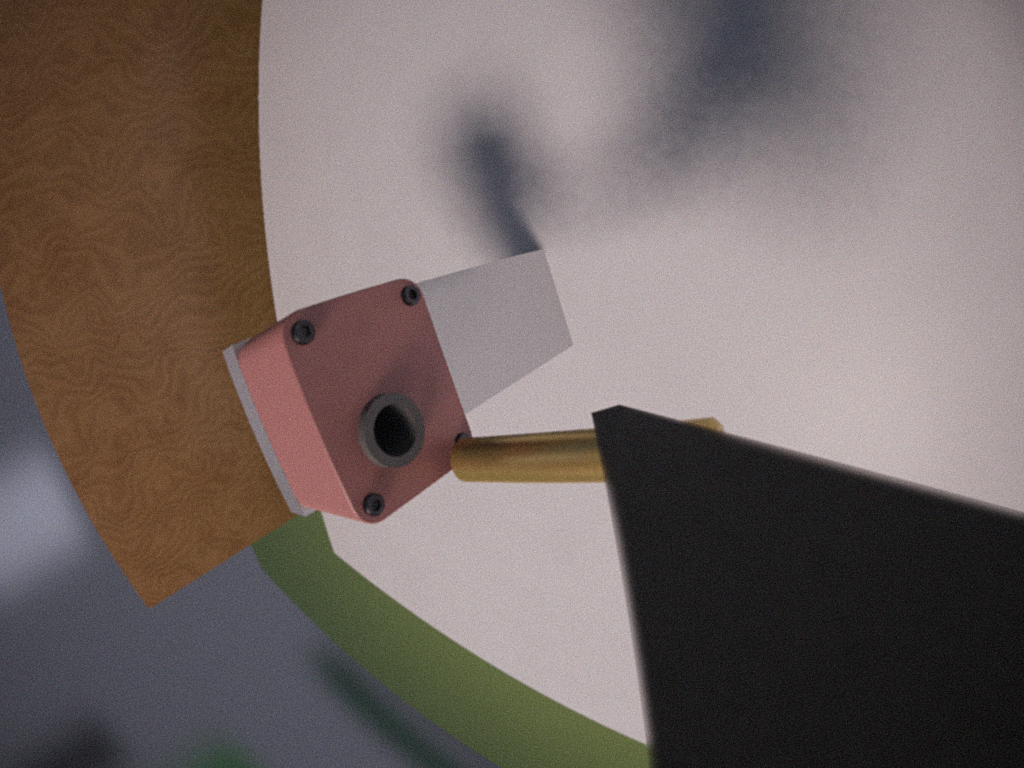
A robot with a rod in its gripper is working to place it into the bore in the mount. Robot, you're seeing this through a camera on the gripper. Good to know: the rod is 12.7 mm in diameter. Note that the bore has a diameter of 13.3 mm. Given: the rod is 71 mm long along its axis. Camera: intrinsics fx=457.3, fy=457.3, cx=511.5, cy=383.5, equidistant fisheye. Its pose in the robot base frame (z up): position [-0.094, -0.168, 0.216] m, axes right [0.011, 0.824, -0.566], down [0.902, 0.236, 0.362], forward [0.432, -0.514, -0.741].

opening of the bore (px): (395, 430)
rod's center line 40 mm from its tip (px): (588, 455)
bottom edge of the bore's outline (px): (396, 456)
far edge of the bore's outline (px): (416, 430)
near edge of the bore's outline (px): (373, 429)
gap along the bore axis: 0.3 mm
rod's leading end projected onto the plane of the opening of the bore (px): (462, 459)

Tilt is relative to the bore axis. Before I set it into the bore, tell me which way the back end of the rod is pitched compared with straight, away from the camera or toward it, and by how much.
Away from the camera by 2°

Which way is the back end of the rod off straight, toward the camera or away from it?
Away from the camera, by 2°.

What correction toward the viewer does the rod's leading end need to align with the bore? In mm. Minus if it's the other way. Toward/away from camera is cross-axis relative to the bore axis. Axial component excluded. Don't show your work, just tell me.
23.0

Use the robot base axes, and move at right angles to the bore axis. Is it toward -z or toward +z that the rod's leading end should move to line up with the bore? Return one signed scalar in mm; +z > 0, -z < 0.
17.1

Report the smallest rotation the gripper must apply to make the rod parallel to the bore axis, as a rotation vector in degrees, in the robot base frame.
[2, 1, 0]

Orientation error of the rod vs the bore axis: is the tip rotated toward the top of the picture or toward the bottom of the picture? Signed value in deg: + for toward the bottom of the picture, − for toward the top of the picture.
1

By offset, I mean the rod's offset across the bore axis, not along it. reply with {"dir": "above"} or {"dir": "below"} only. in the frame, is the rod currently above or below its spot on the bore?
{"dir": "below"}

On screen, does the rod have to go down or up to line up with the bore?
Up

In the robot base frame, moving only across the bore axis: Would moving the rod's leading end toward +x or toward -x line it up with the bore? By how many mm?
-x, 16.2 mm

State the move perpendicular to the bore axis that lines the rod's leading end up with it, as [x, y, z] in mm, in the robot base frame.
[-16.2, -6.3, 17.1]
